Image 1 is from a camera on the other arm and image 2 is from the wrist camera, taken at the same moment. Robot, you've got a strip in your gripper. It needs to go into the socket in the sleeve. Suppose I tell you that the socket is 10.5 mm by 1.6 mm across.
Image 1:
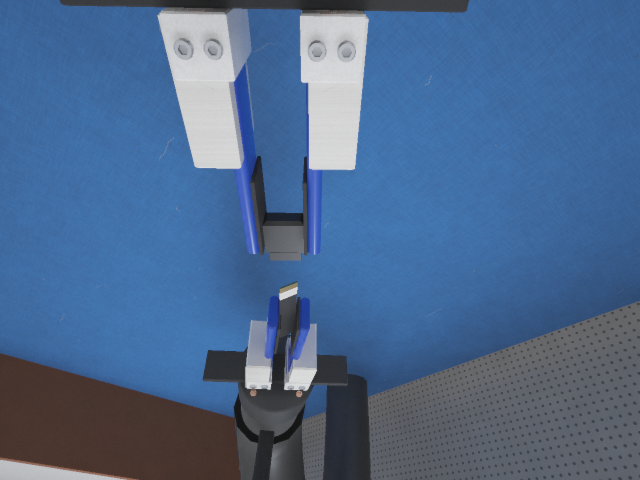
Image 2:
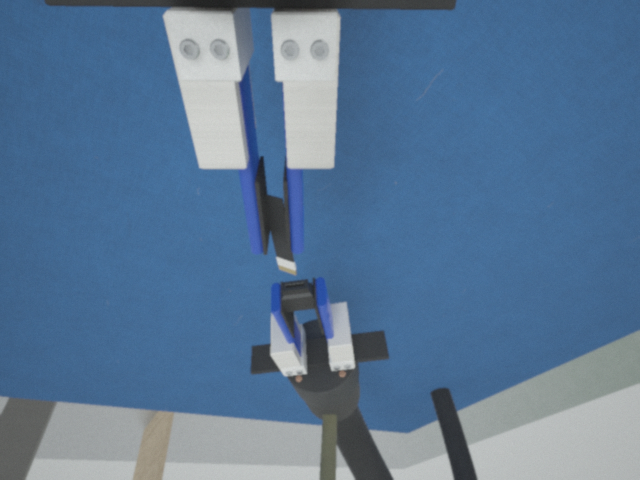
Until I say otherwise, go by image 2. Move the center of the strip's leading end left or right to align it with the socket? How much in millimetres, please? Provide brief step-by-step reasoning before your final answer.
Tip at (288, 271), socket at (294, 285)
Gap along the axis ≈ 18.2 mm
Pushed straight in, it lands at (294, 289)
Its miss has a component of 1.8 px left
Scale that way ≈ 1.79 px/mm
Offset = 1.8 / 1.79 = 1.0 mm
Answer: 1.0 mm right
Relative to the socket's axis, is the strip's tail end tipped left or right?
right
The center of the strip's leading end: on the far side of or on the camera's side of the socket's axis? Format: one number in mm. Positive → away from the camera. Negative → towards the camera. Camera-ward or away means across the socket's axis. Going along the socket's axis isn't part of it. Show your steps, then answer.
Image 2: tip at (288, 271), socket at (294, 285)
Image 1: tip at (288, 284), socket at (286, 256)
Let g be the gap along the axis, d the offset away from image 2's camera, and s the offset to the right in image 2
s ≈ -1.0 mm
In image 2 it looks 7.8 mm out along the axis: 0.54 g + 0.84 d = 7.8
In image 1 it looks 14.9 mm out along the axis: 0.72 g - 0.64 d - 0.26 s = 14.9
Solving: g = 18.2 mm, d = -2.4 mm
Answer: -2.4
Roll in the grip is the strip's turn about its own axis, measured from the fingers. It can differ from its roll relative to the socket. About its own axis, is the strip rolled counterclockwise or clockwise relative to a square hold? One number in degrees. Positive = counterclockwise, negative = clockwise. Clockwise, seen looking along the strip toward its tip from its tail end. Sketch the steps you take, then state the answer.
Across its tip, its midline runs from (279, 268) to (296, 274)
Square in the fingers, that would run from (278, 272) to (297, 270)
So it's rolled about 27° clockwise
Answer: -27
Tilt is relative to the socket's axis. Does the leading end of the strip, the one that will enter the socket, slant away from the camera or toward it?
toward
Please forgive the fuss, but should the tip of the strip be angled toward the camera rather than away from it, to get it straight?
No
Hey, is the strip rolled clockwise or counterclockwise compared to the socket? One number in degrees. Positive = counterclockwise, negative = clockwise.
-29
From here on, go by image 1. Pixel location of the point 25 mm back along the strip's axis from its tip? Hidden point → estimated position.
(287, 311)
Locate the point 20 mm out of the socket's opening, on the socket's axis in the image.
(288, 283)
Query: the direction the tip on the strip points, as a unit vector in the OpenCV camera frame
[0.08, -0.69, -0.72]
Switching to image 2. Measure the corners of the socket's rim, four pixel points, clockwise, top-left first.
(285, 285), (304, 282), (304, 285), (285, 287)
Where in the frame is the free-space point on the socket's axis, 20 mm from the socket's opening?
(288, 265)
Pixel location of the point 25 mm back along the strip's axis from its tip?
(281, 238)
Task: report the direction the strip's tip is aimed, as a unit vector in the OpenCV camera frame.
[0.06, 0.68, 0.73]
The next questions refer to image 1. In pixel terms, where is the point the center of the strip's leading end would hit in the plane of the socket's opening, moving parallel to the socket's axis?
(286, 259)
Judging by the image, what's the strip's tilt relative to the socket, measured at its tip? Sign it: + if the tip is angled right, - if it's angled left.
3°
